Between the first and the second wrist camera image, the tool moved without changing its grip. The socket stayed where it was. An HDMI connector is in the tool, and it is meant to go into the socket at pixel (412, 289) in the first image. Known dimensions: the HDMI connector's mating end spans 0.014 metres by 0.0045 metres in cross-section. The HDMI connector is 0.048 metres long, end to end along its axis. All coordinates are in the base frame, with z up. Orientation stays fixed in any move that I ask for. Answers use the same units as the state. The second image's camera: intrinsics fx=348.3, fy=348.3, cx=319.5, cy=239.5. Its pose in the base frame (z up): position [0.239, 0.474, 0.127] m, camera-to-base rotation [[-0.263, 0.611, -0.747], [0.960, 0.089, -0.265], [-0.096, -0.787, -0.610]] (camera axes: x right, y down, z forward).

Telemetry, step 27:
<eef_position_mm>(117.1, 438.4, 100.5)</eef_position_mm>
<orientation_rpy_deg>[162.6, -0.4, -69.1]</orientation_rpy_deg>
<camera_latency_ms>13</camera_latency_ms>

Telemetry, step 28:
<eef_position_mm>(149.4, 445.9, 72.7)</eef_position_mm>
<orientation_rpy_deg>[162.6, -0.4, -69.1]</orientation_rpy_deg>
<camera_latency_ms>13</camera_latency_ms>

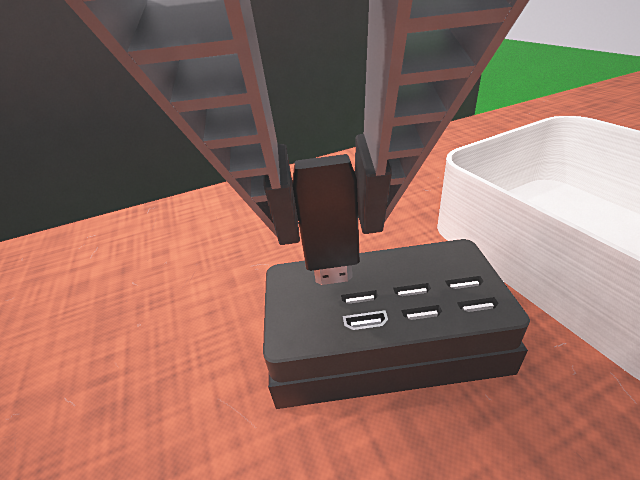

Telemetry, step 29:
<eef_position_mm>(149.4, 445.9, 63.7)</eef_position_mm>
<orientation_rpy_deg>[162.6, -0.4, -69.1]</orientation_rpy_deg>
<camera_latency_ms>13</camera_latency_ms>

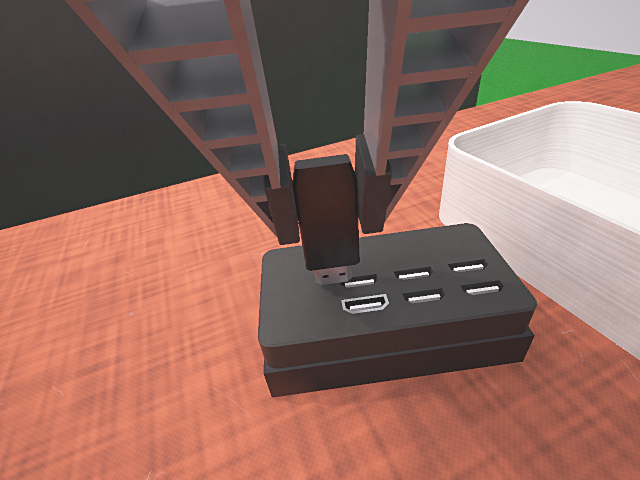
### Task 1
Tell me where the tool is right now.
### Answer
(149.4, 445.9, 63.7)
